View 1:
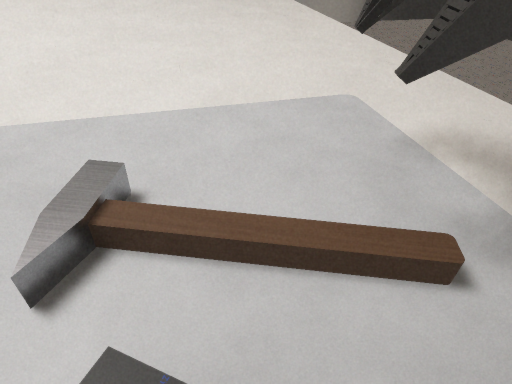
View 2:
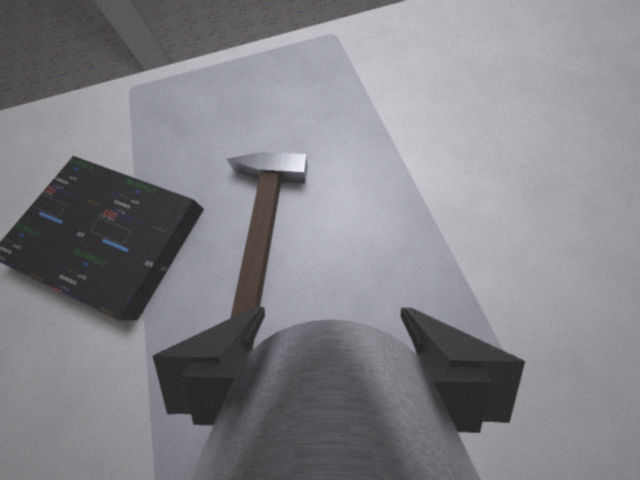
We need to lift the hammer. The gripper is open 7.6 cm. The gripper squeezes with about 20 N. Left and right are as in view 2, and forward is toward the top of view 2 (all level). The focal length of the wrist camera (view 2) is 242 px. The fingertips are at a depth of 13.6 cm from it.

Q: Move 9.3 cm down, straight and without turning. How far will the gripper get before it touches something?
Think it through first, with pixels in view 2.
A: Path of the gripper's tip: [331, 311] to [331, 316]
Height above the table: 8.1 cm to -1.3 cm
After 8.0 cm, a finger hits the table at [283, 318].
Answer: About 8.0 cm
